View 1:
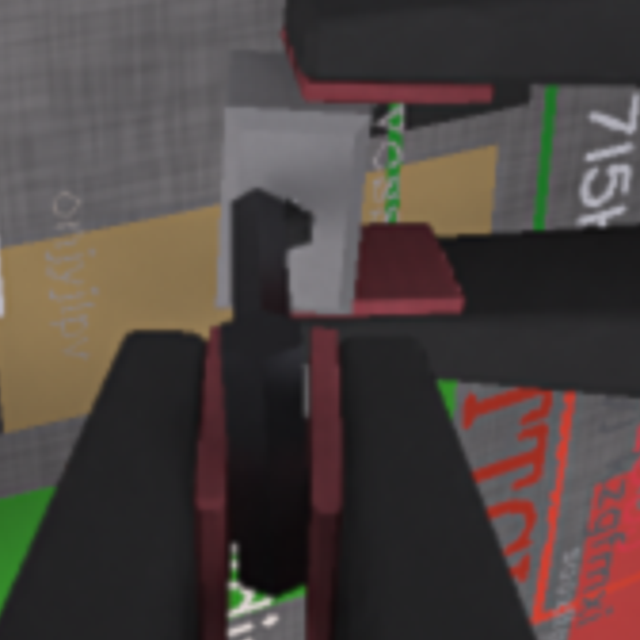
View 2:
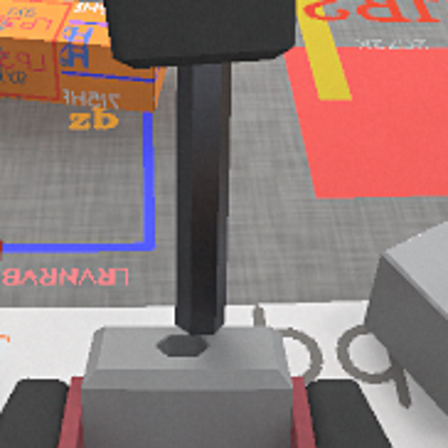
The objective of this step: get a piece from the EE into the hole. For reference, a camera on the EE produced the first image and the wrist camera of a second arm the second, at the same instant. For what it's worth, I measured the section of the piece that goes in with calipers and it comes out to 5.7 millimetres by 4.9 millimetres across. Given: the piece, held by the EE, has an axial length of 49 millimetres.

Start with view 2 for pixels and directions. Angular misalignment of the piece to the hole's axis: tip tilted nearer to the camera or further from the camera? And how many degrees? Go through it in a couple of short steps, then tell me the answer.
If it were straight, the piece would be seen about 64° from end-on
It's seen about 62° from end-on
Its tail end leans 64 - 62 = 2° nearer to the camera, so its tip points further from the camera
=> Further, 2°

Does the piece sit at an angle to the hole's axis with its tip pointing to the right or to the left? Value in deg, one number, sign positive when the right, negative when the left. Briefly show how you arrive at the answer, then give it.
Tip at (200, 326)
20 mm back along its center line: (203, 157)
If it were straight, that would be at (200, 155)
The difference has a component of 2.1 px to the right
At about 9.47 px/mm, that's 2.1 / 9.47 = 0.2 mm
Its tail end leans asin(0.2 / 20) = 1° that way, so its tip points to the left
=> -1

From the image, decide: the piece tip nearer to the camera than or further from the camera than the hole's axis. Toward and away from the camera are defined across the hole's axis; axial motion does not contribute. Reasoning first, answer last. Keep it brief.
View 2: tip at (200, 326), hole at (182, 345)
View 1: tip at (257, 212), hole at (286, 227)
Let g be the gap along the axis, d the offset away from view 2's camera, and s the offset to the right in view 2
s ≈ 2.0 mm
In view 2 it looks 2.1 mm out along the axis: 0.89 g + 0.45 d - 0.01 s = 2.1
In view 1 it looks -2.7 mm across the axis (right is positive): -1.0 d + 0.07 s = -2.7
Solving: g = 0.9 mm, d = 2.8 mm
=> Further

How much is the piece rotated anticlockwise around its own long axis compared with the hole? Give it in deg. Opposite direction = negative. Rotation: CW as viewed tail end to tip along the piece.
6
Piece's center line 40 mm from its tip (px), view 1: (269, 478)
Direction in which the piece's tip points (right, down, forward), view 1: [-0.05, -0.32, 0.94]
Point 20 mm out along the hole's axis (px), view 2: (181, 171)
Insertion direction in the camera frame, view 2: [0.00, 0.97, 0.25]
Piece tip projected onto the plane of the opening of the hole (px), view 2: (200, 333)
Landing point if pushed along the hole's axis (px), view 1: (257, 207)
